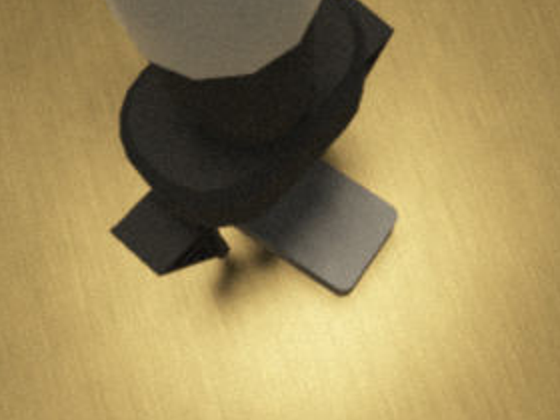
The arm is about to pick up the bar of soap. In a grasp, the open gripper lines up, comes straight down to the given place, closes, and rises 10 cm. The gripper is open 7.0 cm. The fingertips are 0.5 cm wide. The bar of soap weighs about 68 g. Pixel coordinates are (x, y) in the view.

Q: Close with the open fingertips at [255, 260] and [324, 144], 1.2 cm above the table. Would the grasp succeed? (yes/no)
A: yes
